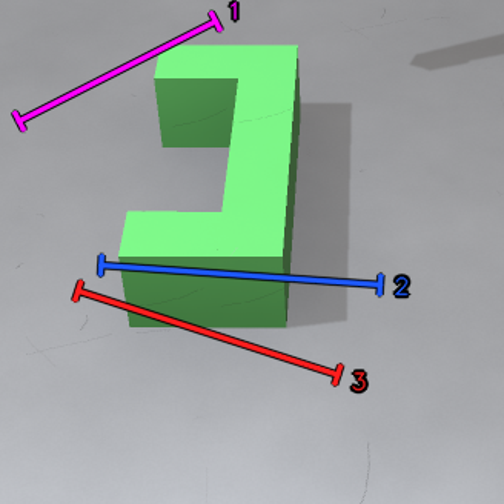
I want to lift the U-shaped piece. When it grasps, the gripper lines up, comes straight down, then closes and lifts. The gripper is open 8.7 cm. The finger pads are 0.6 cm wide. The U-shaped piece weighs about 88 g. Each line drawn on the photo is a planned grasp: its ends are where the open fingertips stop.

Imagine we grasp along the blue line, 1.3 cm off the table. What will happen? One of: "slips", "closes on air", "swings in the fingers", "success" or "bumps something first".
success
